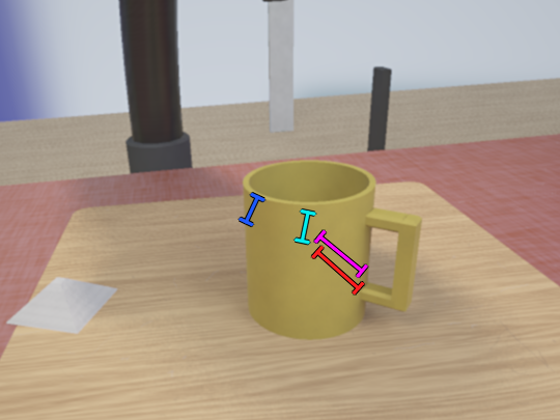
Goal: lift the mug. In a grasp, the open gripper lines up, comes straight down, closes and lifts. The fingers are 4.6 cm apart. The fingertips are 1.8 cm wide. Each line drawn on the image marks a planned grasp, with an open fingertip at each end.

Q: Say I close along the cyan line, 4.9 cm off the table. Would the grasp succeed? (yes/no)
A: yes
